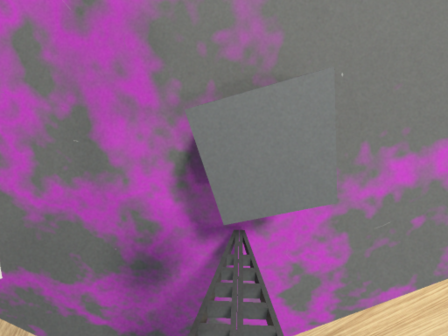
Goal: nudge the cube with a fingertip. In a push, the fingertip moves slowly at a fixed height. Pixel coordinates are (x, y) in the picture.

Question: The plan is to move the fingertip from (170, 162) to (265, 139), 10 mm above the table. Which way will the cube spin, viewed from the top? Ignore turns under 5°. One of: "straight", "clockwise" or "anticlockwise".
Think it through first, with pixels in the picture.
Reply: In the picture, it goes mostly right.
The center of mass is at (262, 145). Projected to the push's height, it's at (260, 139).
The push's line passes through the center of mass.
Pushing right, through the center of mass, slides it with almost no turn.
Answer: straight
